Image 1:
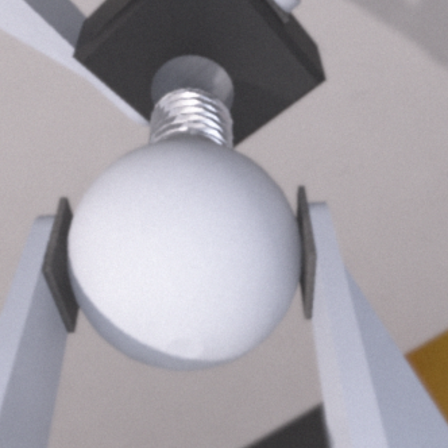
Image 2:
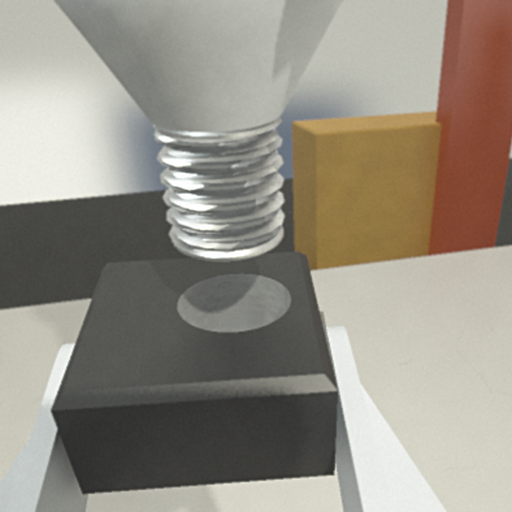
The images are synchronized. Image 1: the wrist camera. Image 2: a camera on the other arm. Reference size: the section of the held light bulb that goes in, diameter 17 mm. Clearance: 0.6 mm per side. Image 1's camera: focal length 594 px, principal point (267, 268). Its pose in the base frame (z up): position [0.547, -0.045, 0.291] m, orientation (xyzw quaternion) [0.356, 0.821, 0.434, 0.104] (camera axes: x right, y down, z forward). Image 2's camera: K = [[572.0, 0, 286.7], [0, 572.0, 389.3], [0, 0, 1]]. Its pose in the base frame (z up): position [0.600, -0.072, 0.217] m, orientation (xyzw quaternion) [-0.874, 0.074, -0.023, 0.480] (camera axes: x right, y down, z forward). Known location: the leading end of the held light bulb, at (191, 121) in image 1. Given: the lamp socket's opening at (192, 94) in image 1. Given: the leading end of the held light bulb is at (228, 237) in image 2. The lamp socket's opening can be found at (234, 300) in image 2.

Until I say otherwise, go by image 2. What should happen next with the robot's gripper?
It's lined up and straight, so push it straight in.
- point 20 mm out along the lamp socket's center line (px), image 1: (191, 148)
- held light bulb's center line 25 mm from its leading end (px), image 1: (189, 200)
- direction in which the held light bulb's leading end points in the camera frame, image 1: [-0.07, -0.73, 0.68]
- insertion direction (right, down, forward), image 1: [-0.07, -0.73, 0.68]
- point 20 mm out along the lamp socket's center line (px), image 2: (222, 173)
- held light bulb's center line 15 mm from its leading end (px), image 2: (217, 130)
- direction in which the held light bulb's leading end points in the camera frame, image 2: [0.03, 0.77, 0.63]
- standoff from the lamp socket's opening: 11 mm
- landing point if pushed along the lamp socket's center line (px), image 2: (234, 300)
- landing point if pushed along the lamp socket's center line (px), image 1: (192, 94)
